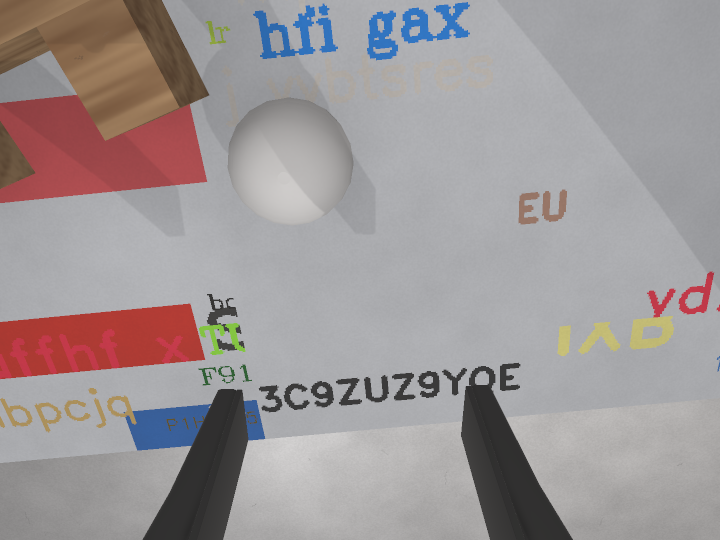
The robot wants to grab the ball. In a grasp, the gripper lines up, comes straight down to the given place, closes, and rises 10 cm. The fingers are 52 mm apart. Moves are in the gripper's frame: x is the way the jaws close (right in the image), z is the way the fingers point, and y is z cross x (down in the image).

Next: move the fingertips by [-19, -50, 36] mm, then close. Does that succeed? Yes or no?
Yes

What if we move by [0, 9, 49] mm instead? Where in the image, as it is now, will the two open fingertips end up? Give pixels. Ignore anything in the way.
[275, 339] and [431, 336]

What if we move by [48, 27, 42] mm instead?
[419, 392] and [573, 389]

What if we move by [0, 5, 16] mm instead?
[258, 390] and [449, 387]
